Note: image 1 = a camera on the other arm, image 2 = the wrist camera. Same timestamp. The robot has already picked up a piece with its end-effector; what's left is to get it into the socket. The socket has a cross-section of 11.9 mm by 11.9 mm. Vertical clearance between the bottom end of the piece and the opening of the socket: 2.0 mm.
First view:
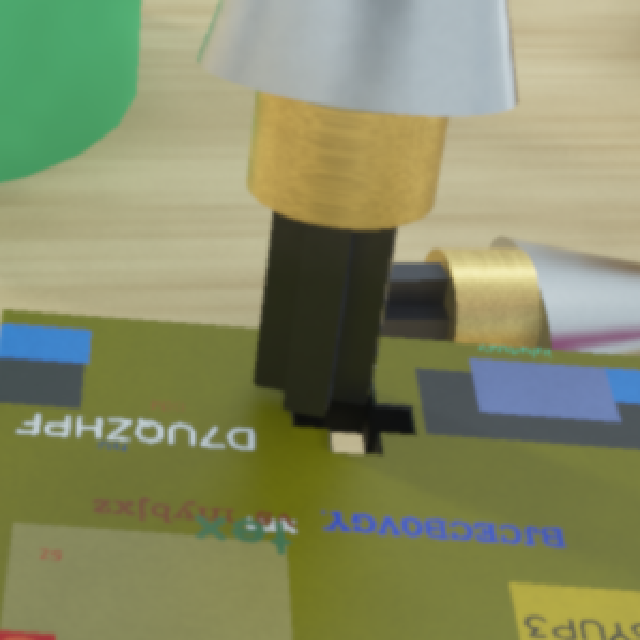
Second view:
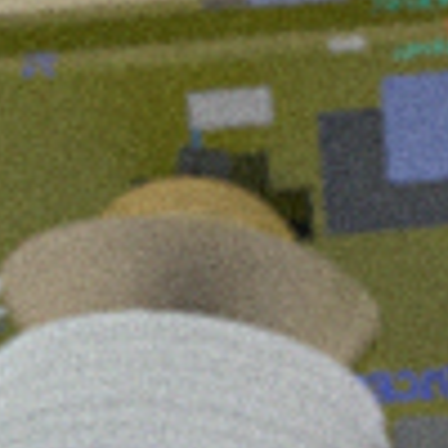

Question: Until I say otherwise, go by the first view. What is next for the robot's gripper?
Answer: Tilt the piece's back end 3.1° closer to the camera, pivoting on its tip. Roll it 12.8° counterclockwise, as seen from its back end. Shift the piece 0.004 m right and 0.001 m closer to the camera. Then slide it straight in.
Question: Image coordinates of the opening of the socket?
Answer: (353, 415)
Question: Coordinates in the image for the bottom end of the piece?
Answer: (312, 385)
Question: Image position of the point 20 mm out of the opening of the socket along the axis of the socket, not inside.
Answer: (386, 242)
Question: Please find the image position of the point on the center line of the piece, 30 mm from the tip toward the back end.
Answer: (352, 102)
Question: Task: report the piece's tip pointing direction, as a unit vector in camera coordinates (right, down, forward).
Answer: [-0.04, 0.79, 0.61]
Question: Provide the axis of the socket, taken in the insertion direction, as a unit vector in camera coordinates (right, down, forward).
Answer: [-0.06, 0.75, 0.65]
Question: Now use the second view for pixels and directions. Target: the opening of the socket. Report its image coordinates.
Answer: (244, 220)
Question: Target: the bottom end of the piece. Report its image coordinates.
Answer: (195, 210)
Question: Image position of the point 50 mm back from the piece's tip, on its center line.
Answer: (185, 378)
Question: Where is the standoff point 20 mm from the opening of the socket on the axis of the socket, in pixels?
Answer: (252, 290)
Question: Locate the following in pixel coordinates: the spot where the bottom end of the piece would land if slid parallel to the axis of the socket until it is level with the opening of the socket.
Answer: (195, 203)
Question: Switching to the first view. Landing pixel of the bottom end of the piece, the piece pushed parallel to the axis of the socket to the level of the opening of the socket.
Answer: (309, 401)
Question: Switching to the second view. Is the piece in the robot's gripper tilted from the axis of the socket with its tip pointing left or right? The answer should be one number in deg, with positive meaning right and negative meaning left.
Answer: 1.2
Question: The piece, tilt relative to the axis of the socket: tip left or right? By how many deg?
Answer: Right, 1.2°
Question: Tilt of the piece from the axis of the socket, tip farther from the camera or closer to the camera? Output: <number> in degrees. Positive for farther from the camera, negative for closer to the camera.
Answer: 3.4
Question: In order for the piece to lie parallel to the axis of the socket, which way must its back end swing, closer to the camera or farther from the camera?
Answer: Farther
